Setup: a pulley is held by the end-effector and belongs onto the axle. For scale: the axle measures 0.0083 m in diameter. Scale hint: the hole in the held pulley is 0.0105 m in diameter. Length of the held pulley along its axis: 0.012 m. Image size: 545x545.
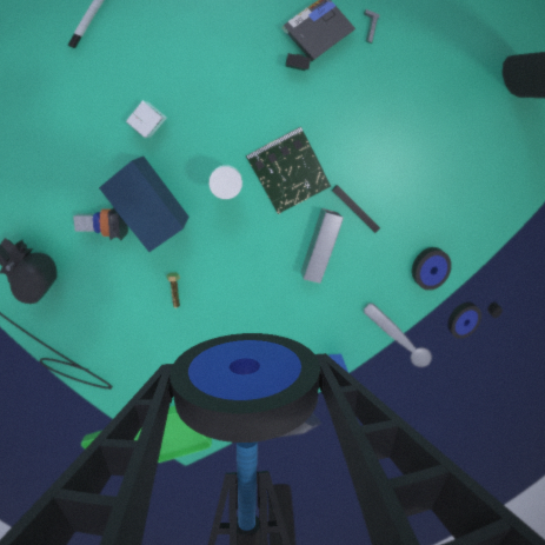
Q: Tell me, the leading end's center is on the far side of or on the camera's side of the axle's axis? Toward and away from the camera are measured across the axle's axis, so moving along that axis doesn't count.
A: Camera's side
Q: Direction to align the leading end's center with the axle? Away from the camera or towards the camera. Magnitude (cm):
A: Away, 0.20 cm
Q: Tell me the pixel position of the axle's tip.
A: (246, 441)
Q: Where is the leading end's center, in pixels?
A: (246, 395)
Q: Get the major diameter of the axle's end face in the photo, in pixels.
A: 21 px
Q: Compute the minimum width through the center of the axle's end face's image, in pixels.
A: 14 px
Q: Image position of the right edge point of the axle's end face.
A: (257, 440)
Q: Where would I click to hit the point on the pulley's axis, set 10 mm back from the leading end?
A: (244, 372)
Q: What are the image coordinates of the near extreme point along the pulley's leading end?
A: (246, 444)
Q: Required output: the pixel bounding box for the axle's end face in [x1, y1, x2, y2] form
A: [236, 434, 257, 448]
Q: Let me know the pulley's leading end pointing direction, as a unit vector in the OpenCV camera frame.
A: [0.08, 0.97, 0.24]
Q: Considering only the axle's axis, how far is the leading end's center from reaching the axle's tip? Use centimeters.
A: 2.47 cm
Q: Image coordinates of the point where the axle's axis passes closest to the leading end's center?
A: (246, 392)
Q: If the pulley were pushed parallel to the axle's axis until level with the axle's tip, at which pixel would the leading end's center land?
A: (246, 444)
